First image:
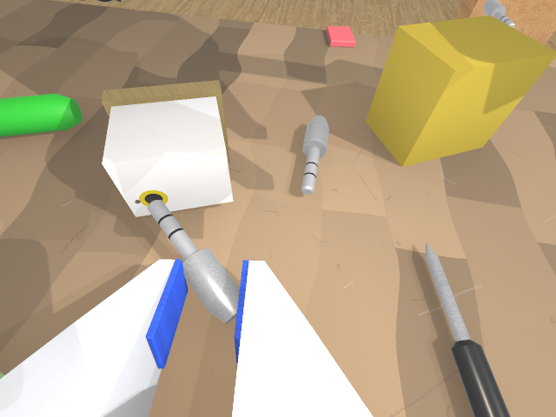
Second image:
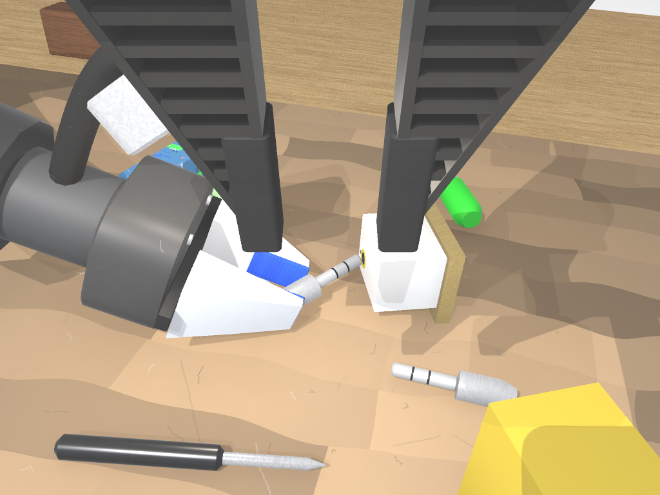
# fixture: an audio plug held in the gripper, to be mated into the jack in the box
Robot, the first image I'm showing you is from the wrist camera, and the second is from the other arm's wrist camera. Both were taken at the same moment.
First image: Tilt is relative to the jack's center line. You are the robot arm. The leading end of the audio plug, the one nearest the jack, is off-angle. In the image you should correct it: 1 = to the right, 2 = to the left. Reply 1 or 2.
1
